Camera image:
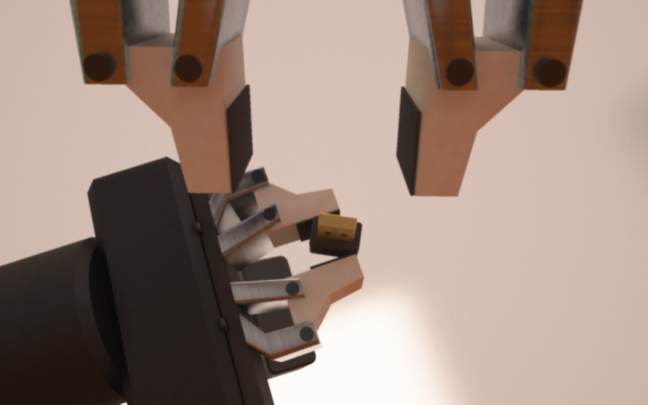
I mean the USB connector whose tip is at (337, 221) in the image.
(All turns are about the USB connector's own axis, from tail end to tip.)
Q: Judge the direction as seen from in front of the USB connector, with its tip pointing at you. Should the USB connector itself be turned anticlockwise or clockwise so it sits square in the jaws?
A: Anticlockwise
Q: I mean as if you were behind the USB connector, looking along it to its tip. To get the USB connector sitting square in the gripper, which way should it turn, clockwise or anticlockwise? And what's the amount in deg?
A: Clockwise, 27 deg
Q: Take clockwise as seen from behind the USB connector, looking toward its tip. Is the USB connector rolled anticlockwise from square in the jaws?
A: Yes
